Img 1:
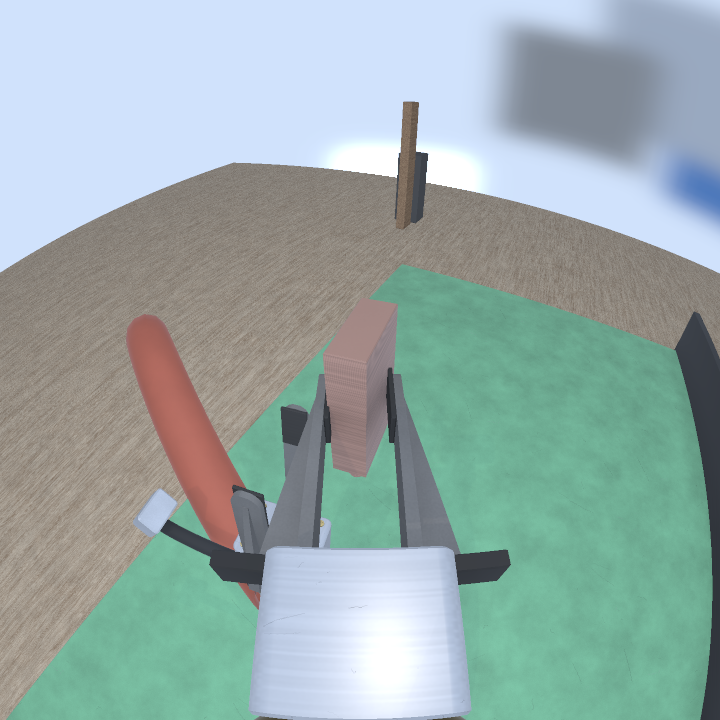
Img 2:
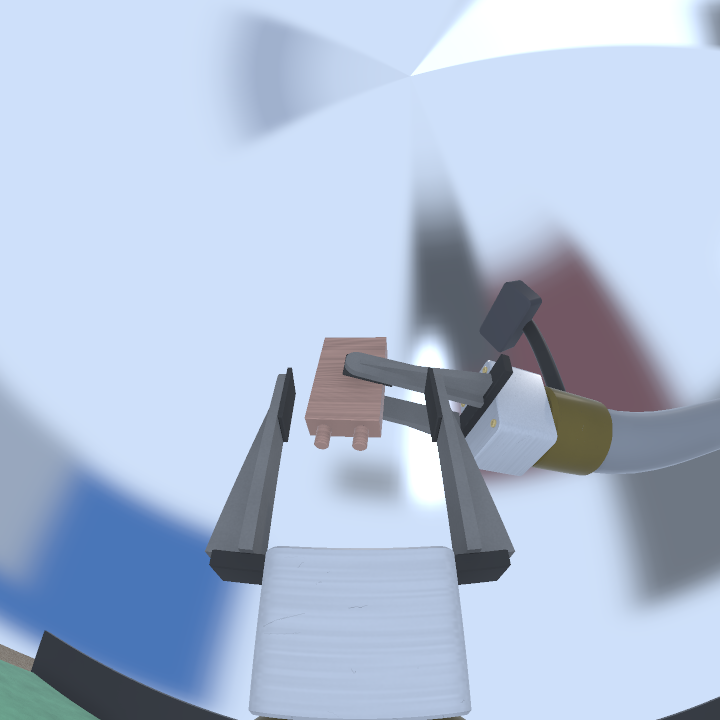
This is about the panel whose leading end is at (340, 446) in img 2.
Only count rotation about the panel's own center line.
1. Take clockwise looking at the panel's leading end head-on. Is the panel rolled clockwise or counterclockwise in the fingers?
Counterclockwise

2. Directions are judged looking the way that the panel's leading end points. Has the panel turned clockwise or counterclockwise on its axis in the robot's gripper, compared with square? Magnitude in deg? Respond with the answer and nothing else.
Clockwise, 19°

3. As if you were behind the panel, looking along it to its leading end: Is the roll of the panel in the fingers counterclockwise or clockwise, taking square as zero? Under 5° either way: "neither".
Clockwise

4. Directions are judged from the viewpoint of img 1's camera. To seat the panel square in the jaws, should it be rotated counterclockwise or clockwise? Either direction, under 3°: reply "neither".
Counterclockwise
